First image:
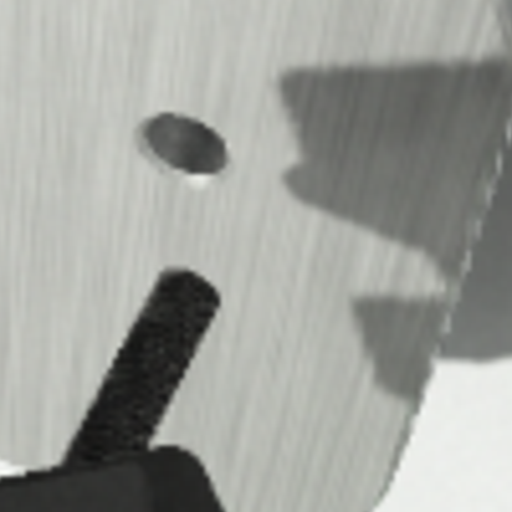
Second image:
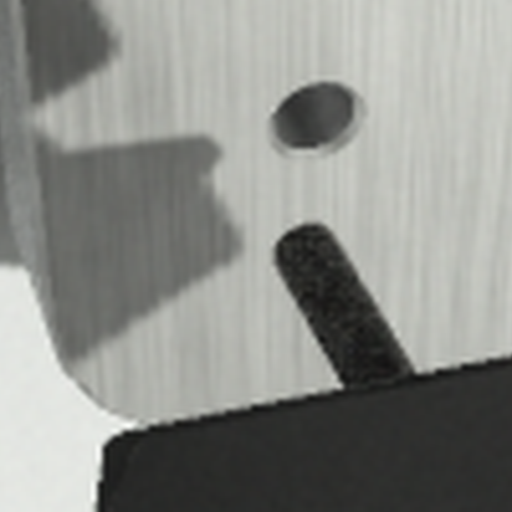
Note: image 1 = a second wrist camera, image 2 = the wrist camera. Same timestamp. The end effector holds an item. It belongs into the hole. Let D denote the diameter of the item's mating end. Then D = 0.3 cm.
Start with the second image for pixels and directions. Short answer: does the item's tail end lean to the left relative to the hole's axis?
No
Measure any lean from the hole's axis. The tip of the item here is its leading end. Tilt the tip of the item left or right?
Right
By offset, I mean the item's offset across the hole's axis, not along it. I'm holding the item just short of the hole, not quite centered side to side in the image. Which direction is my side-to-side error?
Leftward.
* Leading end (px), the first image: (190, 288)
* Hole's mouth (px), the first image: (184, 150)
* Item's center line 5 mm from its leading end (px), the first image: (142, 380)
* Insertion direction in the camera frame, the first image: [0.36, -0.77, 0.53]
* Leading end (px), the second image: (303, 247)
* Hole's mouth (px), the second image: (316, 121)
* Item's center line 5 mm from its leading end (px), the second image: (345, 319)
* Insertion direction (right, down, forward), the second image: [-0.37, -0.67, 0.65]
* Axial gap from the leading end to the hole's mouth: 7 mm
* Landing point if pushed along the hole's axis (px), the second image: (255, 142)
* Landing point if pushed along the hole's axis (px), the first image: (246, 165)
